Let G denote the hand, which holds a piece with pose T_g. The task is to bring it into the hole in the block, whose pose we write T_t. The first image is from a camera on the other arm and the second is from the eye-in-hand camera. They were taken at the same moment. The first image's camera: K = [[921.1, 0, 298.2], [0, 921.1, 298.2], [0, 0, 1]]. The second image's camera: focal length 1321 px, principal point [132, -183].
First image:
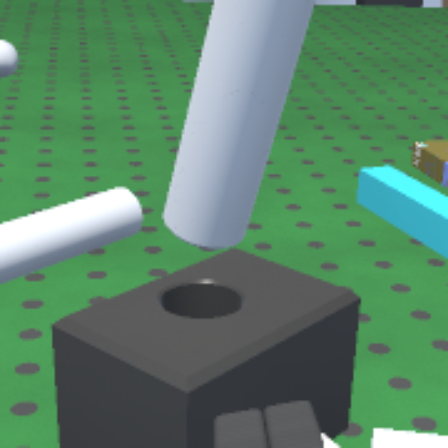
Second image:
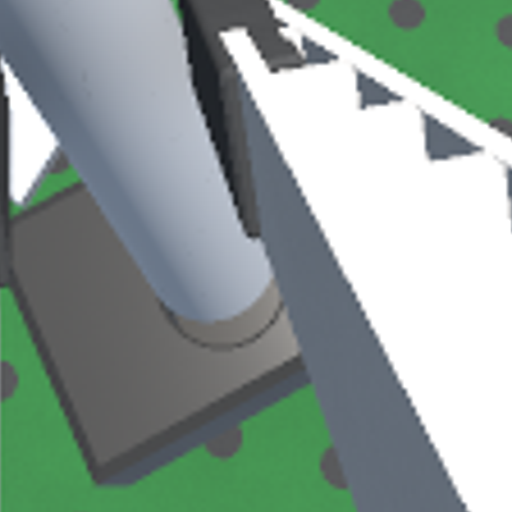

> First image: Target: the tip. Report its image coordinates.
[203, 229]
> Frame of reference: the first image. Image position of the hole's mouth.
[201, 298]
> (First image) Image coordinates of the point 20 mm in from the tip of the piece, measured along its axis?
[225, 146]
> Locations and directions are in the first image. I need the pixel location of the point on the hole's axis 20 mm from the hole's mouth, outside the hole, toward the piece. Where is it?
[202, 212]
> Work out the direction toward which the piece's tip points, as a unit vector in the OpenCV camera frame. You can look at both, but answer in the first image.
[-0.28, 0.79, 0.54]
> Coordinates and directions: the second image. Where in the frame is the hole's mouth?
[220, 278]
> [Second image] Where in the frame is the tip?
[213, 259]
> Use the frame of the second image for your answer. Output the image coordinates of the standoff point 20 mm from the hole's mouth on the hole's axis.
[211, 256]
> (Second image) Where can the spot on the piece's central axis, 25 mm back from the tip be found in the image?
[169, 179]
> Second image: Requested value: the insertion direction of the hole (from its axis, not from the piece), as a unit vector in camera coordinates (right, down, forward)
[0.12, 0.45, 0.88]
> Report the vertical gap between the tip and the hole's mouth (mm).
16.3 mm
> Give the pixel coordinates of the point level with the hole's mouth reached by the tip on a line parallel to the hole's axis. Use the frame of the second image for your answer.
[220, 276]
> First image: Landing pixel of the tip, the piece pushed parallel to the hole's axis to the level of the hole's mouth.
[202, 298]
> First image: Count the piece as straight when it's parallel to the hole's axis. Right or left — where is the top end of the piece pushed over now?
It is pushed over to the right.
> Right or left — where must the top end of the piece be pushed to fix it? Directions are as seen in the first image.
It must be pushed to the left.
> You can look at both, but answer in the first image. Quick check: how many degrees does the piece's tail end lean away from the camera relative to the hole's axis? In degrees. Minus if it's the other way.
-10
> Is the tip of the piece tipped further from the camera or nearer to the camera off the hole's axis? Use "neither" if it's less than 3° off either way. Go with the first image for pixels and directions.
further
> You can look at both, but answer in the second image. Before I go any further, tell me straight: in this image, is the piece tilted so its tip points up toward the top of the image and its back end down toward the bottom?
No
